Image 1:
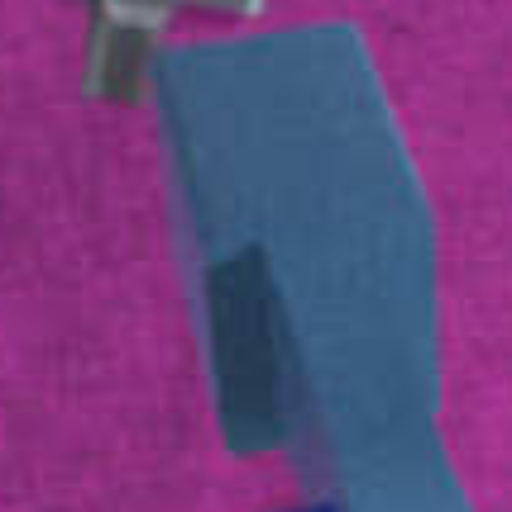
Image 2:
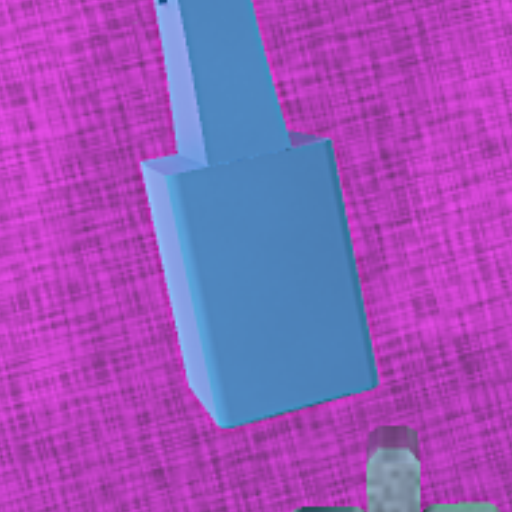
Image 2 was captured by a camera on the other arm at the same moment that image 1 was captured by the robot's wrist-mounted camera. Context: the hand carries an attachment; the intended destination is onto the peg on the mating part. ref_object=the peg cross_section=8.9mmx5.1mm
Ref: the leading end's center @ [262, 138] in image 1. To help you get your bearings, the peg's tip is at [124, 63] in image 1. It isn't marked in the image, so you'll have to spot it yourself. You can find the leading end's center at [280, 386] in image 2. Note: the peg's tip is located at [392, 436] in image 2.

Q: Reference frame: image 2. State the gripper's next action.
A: Tilt the attachment's back end 10° right, pivoting on its leading end. Twist it 17° clockwise, as seen from its back end. Shift the attachment 10.8 mm right and 1.9 mm towards the camera. Then push it straight on.
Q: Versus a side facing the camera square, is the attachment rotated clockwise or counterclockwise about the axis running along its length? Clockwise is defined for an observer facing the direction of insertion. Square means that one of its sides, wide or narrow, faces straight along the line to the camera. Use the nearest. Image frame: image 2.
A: Counterclockwise
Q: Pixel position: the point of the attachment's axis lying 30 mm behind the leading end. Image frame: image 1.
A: [346, 393]
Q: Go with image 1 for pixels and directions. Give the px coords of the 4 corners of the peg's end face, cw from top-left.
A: [113, 22], [151, 29], [134, 103], [96, 96]
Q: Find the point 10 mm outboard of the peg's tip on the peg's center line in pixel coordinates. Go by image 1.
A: [120, 132]
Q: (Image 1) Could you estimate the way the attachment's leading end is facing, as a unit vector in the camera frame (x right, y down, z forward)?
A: [-0.26, -0.57, 0.78]
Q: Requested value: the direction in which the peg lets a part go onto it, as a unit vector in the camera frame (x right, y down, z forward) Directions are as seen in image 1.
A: [-0.10, -0.54, 0.83]
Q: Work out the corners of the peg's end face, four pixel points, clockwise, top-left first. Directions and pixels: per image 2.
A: [378, 426], [406, 425], [408, 448], [377, 448]
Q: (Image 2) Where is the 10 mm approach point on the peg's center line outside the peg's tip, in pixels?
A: [390, 337]
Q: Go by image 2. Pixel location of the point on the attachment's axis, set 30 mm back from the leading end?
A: [218, 85]
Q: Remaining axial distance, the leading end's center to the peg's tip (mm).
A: 4.9 mm
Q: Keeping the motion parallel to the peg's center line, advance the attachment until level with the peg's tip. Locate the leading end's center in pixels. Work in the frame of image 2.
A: [282, 434]
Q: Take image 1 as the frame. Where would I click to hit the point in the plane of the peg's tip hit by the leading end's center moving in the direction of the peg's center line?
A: [260, 104]
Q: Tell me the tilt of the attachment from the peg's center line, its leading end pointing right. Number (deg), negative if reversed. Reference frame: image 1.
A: -9
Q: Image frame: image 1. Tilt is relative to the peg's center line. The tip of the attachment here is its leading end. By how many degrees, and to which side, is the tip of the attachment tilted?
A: 9° to the left
